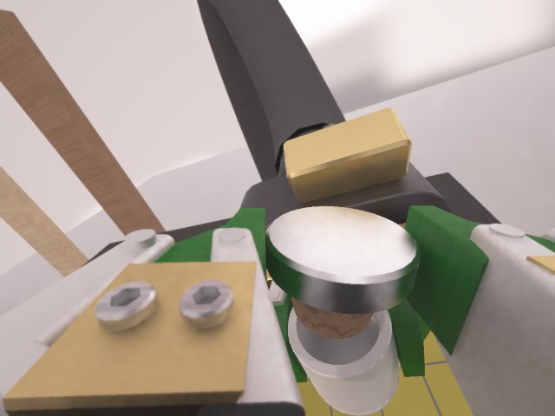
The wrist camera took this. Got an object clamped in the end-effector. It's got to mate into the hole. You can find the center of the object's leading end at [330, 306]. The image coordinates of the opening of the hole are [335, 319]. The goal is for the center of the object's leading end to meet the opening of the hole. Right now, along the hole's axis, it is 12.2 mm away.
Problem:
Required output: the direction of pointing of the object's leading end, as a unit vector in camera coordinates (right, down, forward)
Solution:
[0.00, 0.93, 0.38]
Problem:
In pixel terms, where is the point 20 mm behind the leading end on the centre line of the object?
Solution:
[336, 247]
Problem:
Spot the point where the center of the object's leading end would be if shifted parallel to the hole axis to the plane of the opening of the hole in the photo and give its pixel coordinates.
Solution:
[339, 329]
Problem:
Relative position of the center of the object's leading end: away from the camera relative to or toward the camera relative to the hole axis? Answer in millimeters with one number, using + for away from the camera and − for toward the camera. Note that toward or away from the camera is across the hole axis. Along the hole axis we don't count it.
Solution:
-3.5
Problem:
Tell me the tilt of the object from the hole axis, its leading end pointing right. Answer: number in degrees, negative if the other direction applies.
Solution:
-20
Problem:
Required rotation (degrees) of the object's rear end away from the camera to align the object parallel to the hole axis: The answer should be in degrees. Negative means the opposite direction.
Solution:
-6
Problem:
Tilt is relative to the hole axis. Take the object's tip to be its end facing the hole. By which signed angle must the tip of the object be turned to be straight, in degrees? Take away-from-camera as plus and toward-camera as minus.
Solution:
+6°
